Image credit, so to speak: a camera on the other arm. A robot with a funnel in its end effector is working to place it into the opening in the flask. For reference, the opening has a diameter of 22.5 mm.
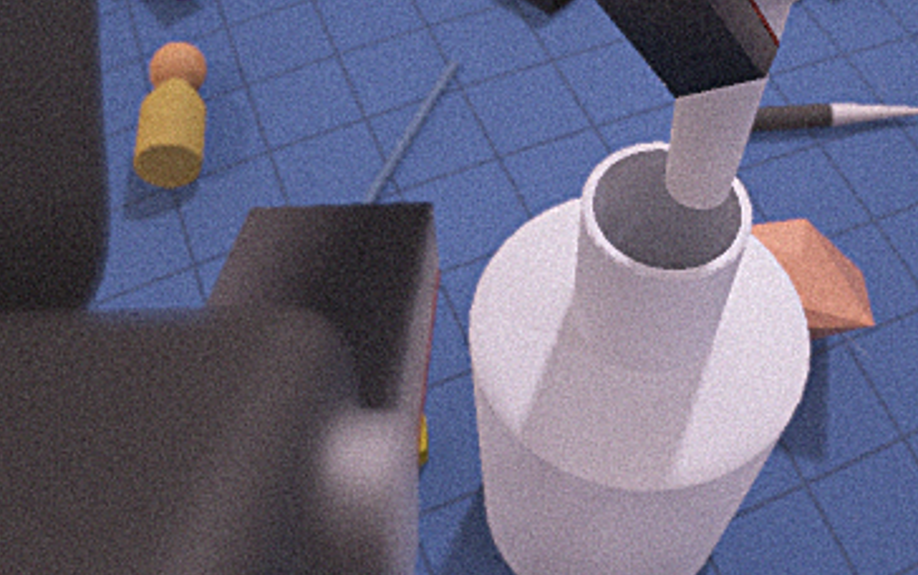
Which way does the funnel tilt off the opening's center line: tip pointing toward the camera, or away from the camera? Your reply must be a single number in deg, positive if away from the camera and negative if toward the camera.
0
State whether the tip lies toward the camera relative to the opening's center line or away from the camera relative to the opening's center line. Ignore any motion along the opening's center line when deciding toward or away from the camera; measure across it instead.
Away
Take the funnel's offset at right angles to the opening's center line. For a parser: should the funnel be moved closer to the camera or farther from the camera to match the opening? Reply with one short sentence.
It should be moved closer to the camera.
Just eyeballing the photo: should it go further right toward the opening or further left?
It should go further left.
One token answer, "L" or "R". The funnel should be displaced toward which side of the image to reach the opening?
L
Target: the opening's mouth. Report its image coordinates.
(667, 206)
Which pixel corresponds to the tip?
(697, 182)
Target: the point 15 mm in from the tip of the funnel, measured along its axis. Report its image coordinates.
(713, 116)
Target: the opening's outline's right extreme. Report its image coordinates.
(741, 224)
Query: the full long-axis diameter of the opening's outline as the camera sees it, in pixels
150 px
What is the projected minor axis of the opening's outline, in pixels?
118 px
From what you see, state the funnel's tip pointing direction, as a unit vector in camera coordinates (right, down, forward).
[-0.02, 0.45, 0.89]
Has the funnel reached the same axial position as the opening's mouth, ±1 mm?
Yes
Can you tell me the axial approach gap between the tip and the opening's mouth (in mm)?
0.2 mm
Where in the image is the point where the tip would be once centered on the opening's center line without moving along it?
(667, 206)
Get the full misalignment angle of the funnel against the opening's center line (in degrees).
0 degrees
